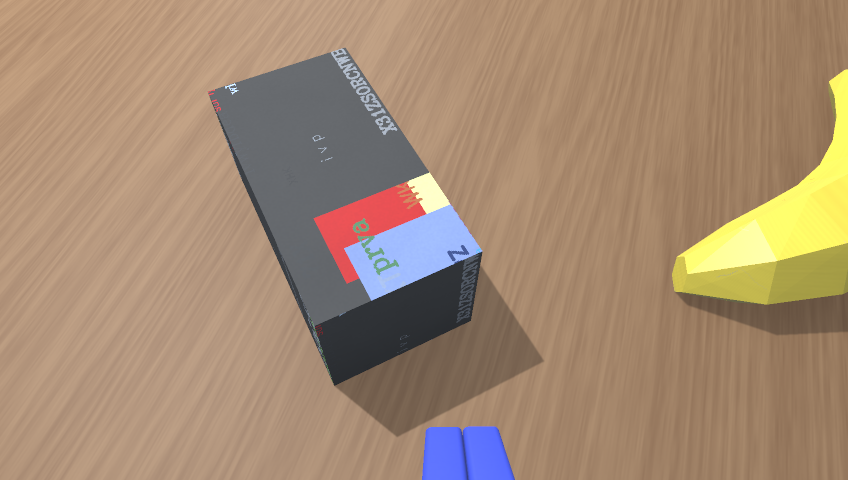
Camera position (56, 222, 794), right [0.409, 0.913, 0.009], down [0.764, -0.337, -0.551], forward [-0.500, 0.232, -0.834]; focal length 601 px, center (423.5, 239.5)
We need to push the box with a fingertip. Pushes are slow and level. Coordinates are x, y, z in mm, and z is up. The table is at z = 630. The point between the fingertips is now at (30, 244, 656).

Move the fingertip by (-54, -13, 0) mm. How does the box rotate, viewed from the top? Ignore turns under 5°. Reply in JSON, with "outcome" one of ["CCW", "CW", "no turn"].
{"outcome": "CW"}

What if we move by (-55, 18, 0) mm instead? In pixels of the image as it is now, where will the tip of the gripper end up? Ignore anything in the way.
(431, 244)

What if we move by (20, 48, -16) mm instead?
(668, 473)

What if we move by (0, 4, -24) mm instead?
(469, 478)

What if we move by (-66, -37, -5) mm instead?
(227, 292)
